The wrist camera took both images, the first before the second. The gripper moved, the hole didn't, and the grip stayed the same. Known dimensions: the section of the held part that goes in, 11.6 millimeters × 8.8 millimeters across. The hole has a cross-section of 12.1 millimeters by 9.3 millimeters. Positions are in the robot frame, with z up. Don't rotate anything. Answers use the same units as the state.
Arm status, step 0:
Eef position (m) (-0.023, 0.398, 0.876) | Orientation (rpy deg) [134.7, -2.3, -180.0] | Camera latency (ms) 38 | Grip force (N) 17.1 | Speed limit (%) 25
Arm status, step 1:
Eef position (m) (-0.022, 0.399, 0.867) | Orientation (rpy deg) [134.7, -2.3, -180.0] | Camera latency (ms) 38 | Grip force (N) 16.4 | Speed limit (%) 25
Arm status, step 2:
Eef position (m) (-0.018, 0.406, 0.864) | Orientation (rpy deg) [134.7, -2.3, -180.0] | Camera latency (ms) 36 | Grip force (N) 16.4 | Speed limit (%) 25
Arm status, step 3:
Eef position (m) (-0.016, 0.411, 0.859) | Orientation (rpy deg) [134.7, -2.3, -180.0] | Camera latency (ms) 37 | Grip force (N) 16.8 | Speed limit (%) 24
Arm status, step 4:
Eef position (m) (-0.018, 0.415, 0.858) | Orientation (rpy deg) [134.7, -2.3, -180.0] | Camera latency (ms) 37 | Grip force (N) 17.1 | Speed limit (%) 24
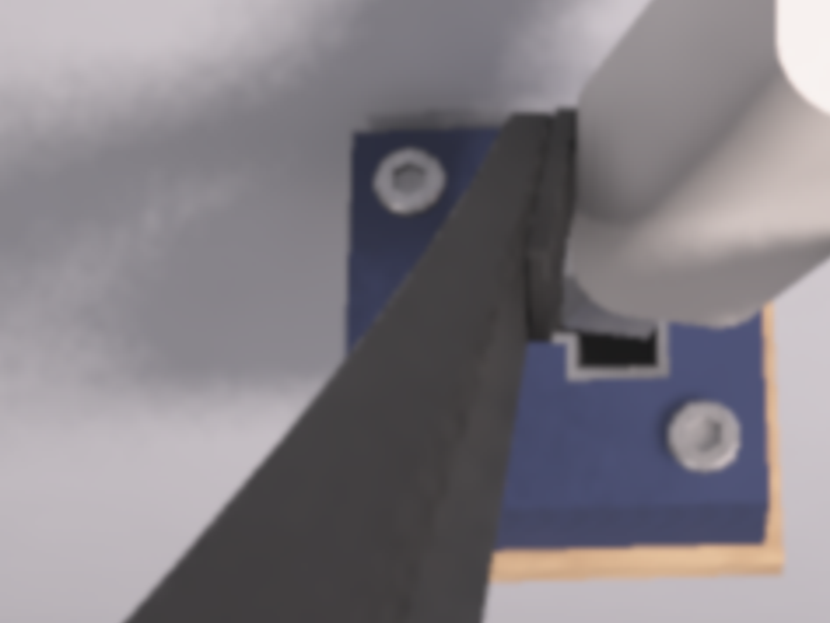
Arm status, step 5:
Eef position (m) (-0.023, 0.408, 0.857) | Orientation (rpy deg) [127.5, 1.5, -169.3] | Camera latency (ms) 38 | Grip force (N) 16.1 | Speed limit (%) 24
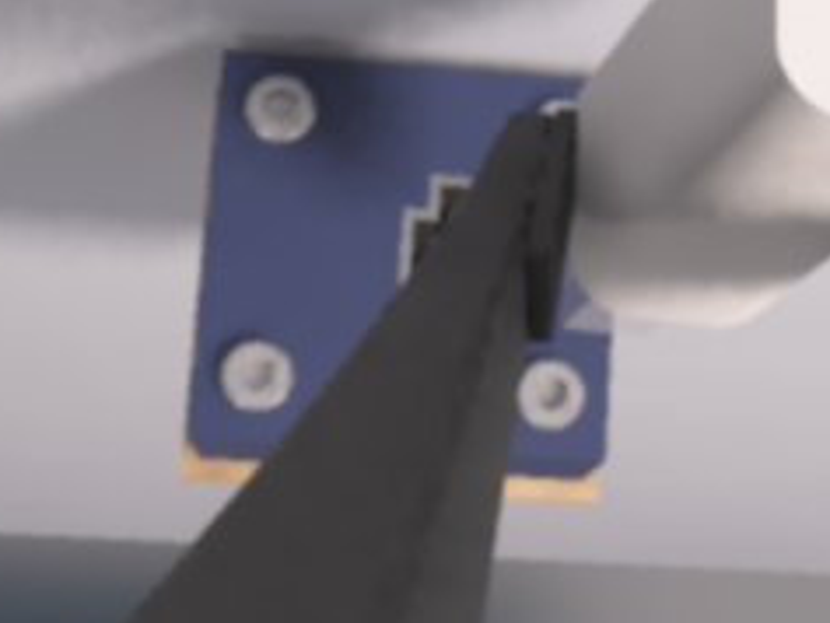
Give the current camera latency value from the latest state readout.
38 ms
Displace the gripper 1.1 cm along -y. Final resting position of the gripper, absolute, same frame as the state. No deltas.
(-0.023, 0.397, 0.857)
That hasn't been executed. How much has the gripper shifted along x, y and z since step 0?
(0.000, 0.010, -0.019)
